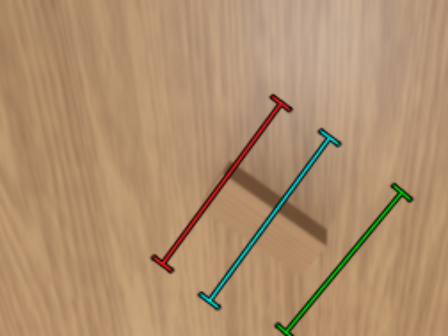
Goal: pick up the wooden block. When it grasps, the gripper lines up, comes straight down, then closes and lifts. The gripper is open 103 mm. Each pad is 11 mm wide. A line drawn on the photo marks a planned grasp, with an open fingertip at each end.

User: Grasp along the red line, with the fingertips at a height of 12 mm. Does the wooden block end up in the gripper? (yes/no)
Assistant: yes
